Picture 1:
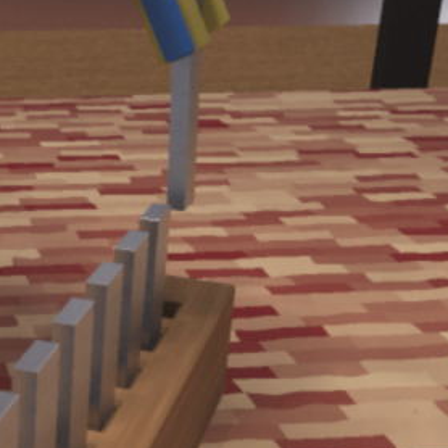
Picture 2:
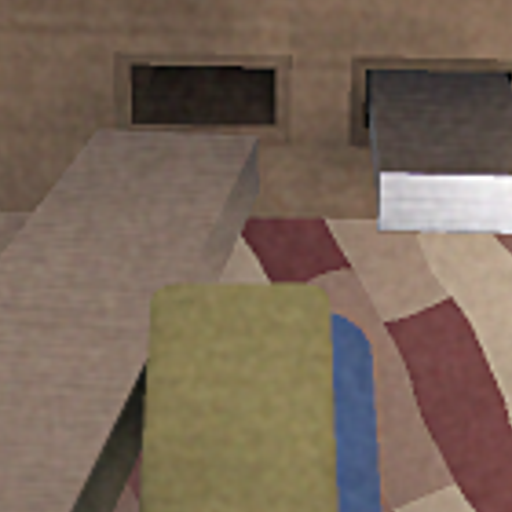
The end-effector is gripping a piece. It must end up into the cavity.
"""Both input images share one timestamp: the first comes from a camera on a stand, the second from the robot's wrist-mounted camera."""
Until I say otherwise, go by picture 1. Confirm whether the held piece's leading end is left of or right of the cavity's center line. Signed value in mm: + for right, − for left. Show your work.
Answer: Tip at (180, 206), cavity at (166, 305)
Gap along the axis ≈ 31.8 mm
Pushed straight in, it lands at (171, 306)
Its miss has a component of 5.5 px right
Scale that way ≈ 3.37 px/mm
Offset = 5.5 / 3.37 = 1.6 mm
Answer: 1.6
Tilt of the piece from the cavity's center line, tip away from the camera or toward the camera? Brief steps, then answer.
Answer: If it were straight, the piece would be seen about 72° from end-on
It's seen about 79° from end-on
Its back end leans 79 - 72 = 7° away from the camera, so its tip points toward the camera
Answer: toward
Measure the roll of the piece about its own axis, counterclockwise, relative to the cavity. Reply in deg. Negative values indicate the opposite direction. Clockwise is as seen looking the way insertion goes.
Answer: 1
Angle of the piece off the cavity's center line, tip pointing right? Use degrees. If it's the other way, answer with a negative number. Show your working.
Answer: Tip at (180, 206)
30 mm back along its center line: (185, 101)
If it were straight, that would be at (189, 103)
The difference has a component of 4.4 px left
At about 3.63 px/mm, that's 4.4 / 3.63 = 1.2 mm
Its back end leans asin(1.2 / 30) = 2° that way, so its tip points right
Answer: 2
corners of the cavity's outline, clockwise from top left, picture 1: (162, 295), (182, 298), (170, 316), (150, 313)
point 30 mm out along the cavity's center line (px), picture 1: (174, 211)
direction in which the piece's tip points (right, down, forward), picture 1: [0.02, 0.95, 0.30]
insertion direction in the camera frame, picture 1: [0.00, 0.91, 0.42]
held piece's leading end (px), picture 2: (178, 161)
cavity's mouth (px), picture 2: (202, 99)
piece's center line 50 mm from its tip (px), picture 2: (27, 409)
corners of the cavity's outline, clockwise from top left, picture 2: (128, 67), (276, 70), (275, 130), (129, 127)
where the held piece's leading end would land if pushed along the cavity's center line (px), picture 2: (203, 83)
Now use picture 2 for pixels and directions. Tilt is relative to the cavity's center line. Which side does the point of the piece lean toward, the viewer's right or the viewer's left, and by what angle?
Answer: The viewer's right, 6°
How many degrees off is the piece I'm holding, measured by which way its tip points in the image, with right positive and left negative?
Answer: 6°
